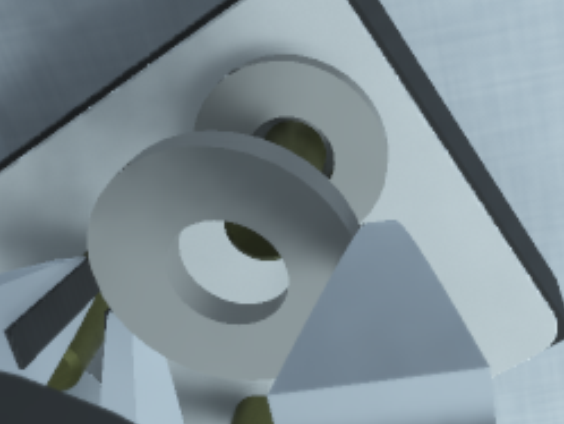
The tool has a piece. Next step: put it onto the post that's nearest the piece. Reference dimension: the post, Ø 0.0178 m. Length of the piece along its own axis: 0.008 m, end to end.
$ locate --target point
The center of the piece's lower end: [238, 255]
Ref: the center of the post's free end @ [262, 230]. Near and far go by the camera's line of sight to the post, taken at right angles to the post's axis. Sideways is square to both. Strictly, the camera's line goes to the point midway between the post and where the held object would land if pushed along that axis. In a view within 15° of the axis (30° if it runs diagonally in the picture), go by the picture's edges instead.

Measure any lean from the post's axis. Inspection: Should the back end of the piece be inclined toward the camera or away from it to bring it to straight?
The back end should be inclined 4° toward the camera.

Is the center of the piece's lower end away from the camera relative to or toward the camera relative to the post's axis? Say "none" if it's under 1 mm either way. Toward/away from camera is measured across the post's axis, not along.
Toward

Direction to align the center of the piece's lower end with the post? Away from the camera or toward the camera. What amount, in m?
Away, 0.0021 m

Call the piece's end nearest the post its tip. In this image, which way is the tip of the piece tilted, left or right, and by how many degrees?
Right, 3 degrees

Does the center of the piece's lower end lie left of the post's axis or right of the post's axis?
Left

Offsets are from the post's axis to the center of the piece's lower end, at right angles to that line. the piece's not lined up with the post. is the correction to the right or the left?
to the right
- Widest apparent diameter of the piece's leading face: 274 px
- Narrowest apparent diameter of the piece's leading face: 215 px
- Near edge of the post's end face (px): [273, 204]
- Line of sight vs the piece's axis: 35°
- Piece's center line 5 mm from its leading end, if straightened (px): [233, 266]
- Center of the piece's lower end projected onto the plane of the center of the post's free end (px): [254, 217]
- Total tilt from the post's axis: 5°
